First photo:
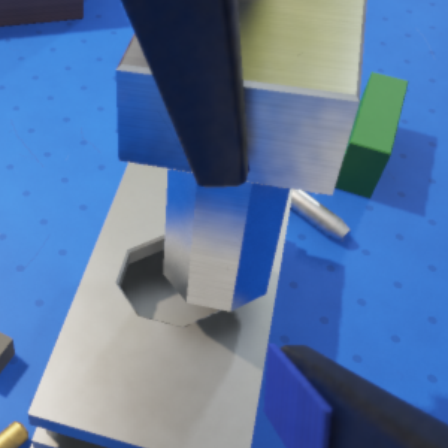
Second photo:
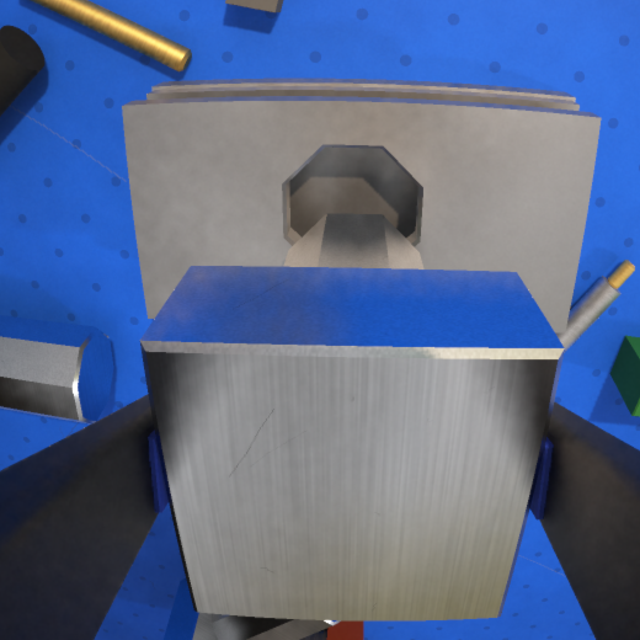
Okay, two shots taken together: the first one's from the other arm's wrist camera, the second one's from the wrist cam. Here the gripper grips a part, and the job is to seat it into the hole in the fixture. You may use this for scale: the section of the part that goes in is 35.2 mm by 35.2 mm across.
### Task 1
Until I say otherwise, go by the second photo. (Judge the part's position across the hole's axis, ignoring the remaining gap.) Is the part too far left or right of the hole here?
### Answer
right
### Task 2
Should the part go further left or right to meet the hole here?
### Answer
left
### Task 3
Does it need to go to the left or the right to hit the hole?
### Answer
left
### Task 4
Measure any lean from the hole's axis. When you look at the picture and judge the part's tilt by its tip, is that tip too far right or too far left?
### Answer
The tip is too far left.
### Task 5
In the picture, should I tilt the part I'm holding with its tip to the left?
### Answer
No
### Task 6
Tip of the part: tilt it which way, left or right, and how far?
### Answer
2° to the right
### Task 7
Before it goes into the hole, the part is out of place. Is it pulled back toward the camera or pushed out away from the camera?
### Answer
Pushed out
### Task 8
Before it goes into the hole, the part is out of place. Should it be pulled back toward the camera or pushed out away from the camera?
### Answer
Pulled back
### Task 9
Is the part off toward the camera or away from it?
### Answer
away
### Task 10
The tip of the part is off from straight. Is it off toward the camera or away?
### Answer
away
